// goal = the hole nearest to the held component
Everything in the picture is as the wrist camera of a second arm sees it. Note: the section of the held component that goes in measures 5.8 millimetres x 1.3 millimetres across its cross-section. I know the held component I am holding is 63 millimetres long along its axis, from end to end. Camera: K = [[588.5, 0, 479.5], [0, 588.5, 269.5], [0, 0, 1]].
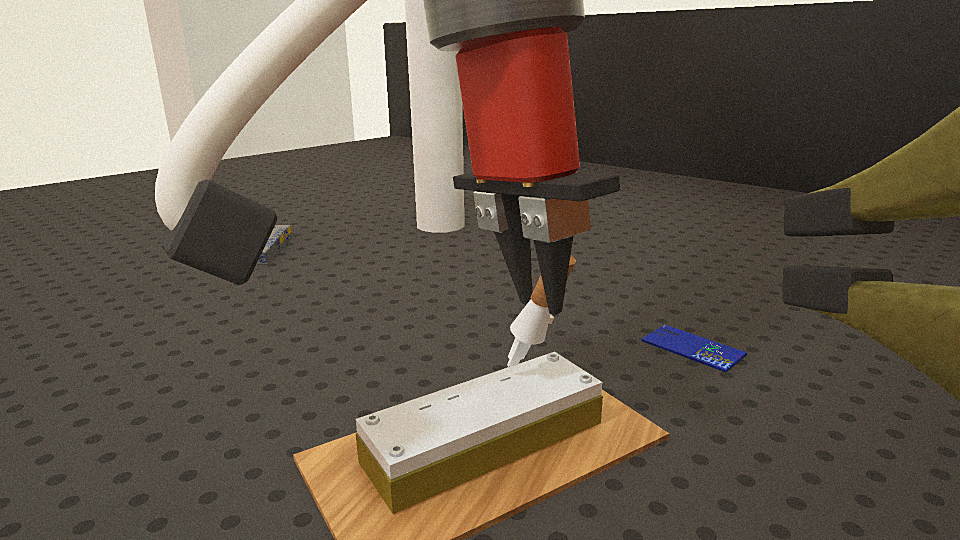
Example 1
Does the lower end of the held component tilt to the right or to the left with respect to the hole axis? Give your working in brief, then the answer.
Lower end at (512, 365)
30 mm back along its center line: (535, 317)
If it were straight, that would be at (512, 307)
The difference has a component of 22.1 px to the right
At about 2.21 px/mm, that's 22.1 / 2.21 = 10.0 mm
Its back end leans asin(10.0 / 30) = 19° that way, so its lower end points to the left
Answer: Left
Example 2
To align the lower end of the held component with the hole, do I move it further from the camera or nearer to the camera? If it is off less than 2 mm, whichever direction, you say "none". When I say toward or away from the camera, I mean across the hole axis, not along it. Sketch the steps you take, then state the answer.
Lower end at (512, 365), hole at (505, 379)
Gap along the axis ≈ 6.0 mm
Pushed straight in, it lands at (512, 376)
Its miss has a component of 3.1 px further from the camera
Scale that way ≈ 1.1 px/mm
Offset = 3.1 / 1.1 = 2.8 mm
Answer: Nearer
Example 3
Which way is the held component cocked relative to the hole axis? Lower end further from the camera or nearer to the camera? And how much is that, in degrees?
Further, 10°
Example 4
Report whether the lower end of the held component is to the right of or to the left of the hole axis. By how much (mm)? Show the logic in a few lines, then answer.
Lower end at (512, 365), hole at (505, 379)
Gap along the axis ≈ 6.0 mm
Pushed straight in, it lands at (512, 376)
Its miss has a component of 6.2 px to the right
Scale that way ≈ 2.1 px/mm
Offset = 6.2 / 2.1 = 3.0 mm
Answer: Right, 3.0 mm
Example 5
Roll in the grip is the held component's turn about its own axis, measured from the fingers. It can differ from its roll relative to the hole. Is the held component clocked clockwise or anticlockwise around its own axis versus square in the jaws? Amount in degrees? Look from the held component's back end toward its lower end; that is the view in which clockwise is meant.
Can't tell exactly from this view: probably between 26° clockwise and 10° anticlockwise. A closer look or another angle would help.
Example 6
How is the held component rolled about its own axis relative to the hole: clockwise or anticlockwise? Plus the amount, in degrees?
Can't tell exactly from this view: somewhere between 14° clockwise and 22° anticlockwise. I'd look again from closer, or from another side.
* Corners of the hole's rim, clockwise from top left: (499, 380), (510, 376), (512, 378), (501, 381)
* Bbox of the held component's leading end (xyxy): [506, 363, 517, 366]
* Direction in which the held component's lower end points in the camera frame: [-0.32, 0.80, 0.50]
